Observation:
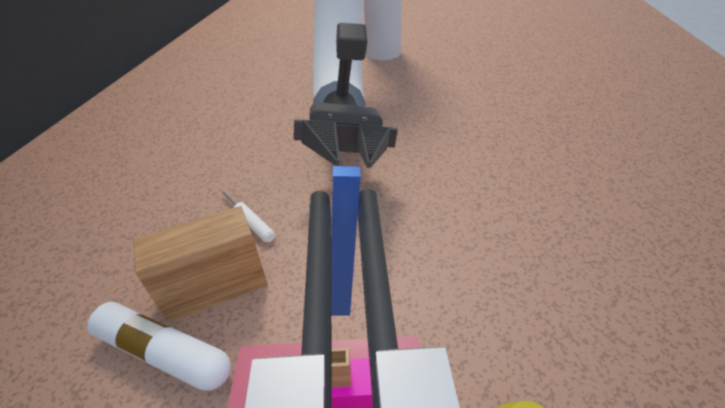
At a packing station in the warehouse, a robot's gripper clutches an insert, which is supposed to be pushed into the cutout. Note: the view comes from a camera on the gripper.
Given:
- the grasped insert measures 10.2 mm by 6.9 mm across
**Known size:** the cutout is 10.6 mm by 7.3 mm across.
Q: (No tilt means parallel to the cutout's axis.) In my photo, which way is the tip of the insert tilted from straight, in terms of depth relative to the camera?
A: Toward the camera
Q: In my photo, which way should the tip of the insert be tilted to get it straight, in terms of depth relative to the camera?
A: Away from the camera
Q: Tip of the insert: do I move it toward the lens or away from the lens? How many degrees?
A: Away from the lens, 3.8°
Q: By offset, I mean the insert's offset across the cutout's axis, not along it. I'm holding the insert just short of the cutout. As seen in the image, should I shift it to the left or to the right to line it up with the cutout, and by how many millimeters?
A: To the left, 5.3 mm
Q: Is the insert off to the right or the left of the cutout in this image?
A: The right
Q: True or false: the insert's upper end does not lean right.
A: false
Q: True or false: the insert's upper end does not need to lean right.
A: true
